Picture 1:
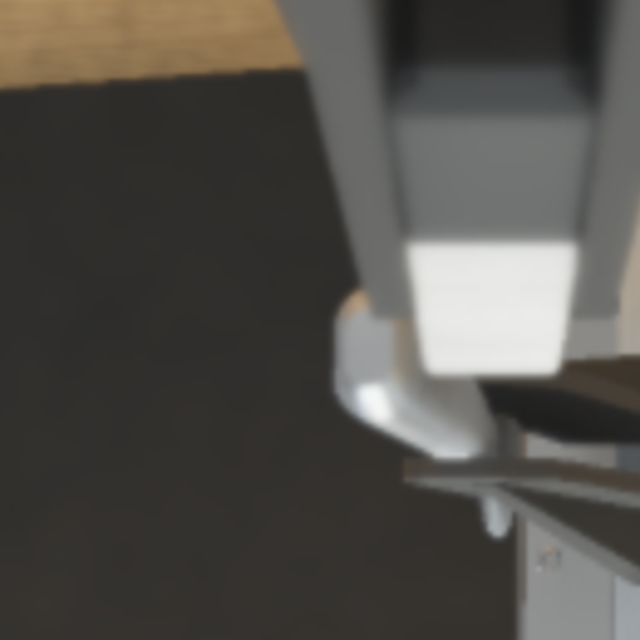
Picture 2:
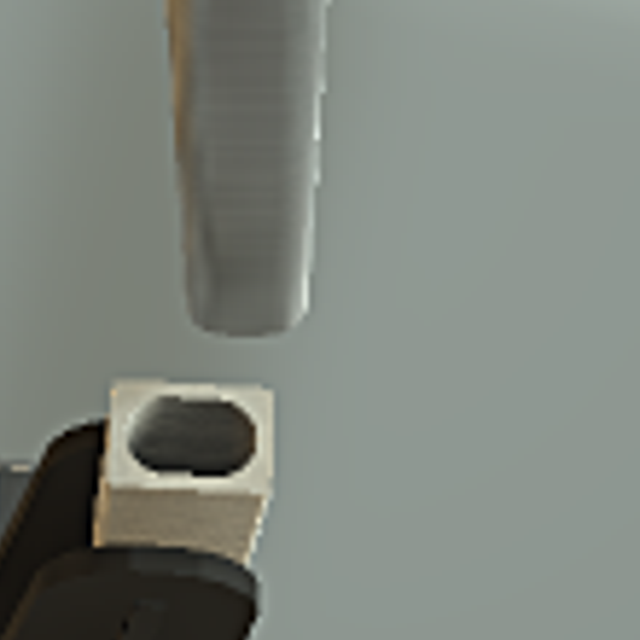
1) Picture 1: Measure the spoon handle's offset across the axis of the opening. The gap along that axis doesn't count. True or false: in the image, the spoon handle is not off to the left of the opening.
False
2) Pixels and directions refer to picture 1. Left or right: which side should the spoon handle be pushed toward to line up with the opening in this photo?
right
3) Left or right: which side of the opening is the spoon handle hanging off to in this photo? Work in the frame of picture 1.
left
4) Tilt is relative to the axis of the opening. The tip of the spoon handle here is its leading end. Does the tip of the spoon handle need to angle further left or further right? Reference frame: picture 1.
Further right
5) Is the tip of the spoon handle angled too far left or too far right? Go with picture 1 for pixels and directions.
Too far left
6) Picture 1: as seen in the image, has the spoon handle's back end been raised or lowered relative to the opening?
it's been raised.
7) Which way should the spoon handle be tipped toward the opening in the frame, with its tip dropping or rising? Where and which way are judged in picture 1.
rising
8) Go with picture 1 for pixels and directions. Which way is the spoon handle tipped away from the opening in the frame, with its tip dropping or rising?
dropping
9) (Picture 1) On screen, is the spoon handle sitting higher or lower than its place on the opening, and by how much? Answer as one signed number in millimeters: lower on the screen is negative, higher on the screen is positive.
-4.4 mm
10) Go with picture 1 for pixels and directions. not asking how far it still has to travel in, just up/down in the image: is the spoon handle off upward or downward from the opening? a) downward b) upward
a
